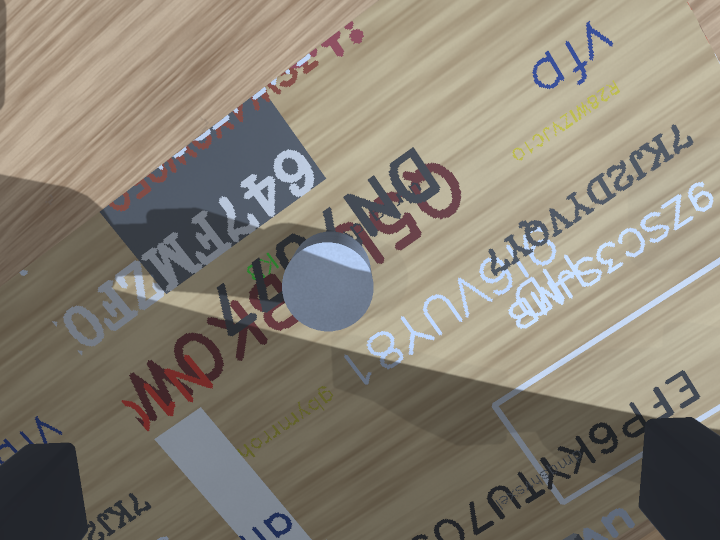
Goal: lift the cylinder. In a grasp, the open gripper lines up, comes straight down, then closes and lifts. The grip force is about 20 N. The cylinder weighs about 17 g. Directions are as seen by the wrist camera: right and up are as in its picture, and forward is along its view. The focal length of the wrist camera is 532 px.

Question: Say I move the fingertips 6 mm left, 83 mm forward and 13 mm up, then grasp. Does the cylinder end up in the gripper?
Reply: No.
